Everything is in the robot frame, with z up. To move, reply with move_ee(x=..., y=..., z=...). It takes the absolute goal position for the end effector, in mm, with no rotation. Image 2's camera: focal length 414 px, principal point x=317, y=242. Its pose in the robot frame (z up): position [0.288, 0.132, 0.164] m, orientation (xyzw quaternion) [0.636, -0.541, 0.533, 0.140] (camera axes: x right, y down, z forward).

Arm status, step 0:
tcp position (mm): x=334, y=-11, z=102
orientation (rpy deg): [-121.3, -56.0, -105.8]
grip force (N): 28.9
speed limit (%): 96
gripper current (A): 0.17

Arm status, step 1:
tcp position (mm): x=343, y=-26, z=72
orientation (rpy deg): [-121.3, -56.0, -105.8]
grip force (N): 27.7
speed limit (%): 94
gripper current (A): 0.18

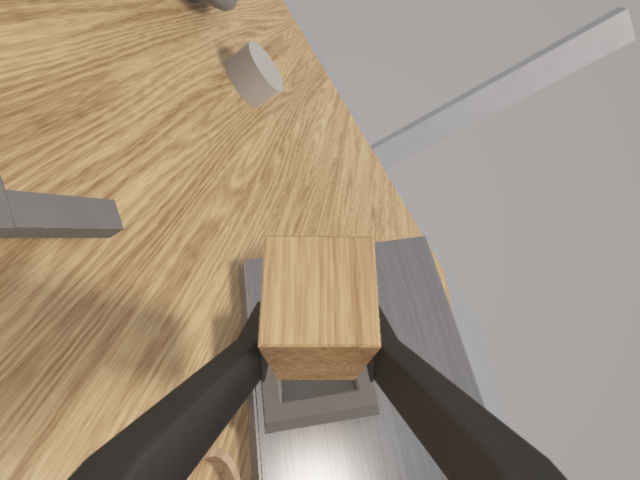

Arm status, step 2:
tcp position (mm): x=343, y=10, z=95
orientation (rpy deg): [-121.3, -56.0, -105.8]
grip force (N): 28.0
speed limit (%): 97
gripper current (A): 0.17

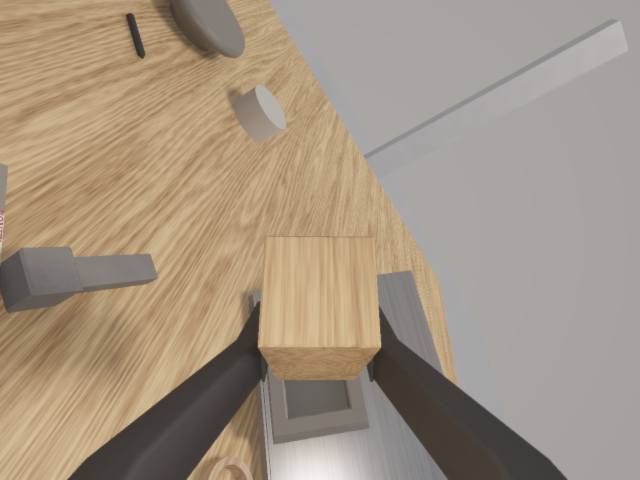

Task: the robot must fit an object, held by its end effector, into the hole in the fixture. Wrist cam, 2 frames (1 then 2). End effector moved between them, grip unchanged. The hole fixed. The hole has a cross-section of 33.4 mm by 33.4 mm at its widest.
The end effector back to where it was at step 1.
move_ee(x=343, y=-26, z=72)
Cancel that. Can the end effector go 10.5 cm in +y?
move_ee(x=343, y=115, z=95)
